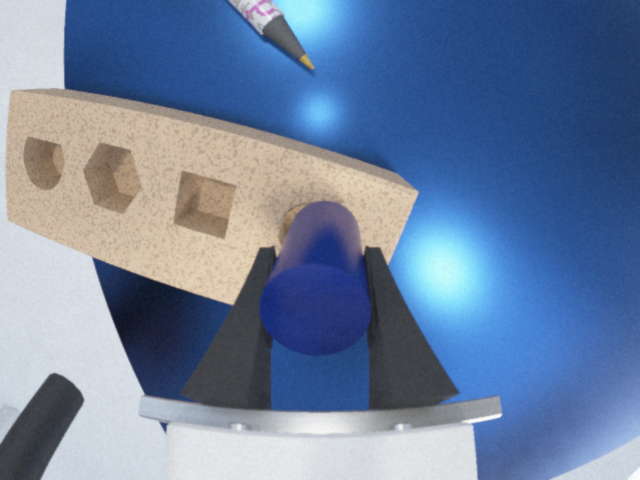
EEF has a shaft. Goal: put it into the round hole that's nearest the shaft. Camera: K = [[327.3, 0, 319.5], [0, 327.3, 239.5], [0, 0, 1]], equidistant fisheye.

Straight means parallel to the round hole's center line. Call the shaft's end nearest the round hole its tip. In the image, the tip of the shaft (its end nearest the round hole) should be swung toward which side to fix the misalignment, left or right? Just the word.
left

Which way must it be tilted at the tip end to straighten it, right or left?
left

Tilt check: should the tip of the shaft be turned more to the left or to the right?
left

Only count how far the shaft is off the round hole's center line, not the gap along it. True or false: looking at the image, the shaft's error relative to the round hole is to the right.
True

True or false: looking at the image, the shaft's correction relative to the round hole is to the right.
False

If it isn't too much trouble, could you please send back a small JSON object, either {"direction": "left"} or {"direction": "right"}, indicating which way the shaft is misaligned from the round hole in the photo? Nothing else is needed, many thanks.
{"direction": "right"}

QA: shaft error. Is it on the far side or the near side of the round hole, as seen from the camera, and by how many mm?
Near side, 3.9 mm
